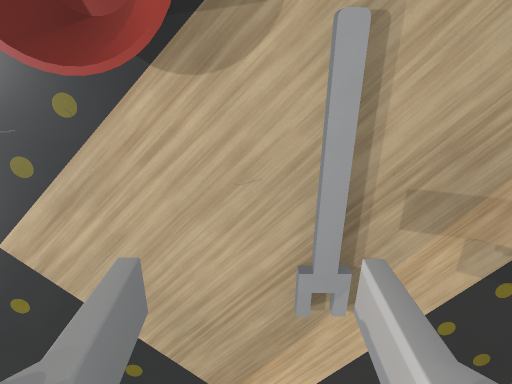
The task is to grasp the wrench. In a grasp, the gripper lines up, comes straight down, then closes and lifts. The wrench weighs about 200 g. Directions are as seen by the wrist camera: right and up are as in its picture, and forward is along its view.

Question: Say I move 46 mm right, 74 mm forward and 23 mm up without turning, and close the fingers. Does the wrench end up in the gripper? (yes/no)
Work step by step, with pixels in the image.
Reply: Open fingertips: (275, 205) and (399, 206)
Their height above the table: 12 mm
Way in: clear.
Between the pads: nothing. They close 4 mm short of it.
Answer: no
